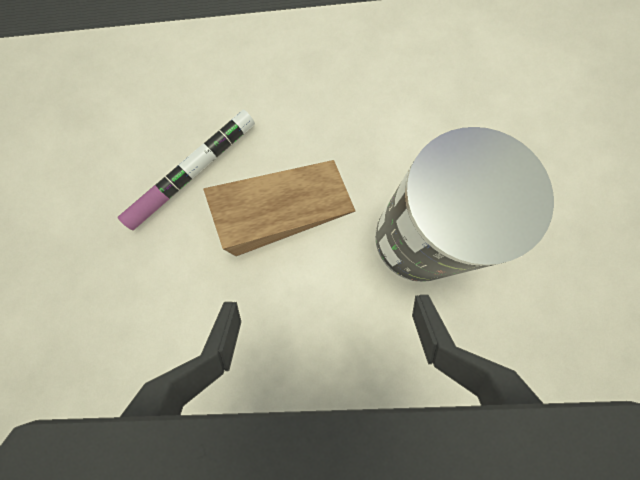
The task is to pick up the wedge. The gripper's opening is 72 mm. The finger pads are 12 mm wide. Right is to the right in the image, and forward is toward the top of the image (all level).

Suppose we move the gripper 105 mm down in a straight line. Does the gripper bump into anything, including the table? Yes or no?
No
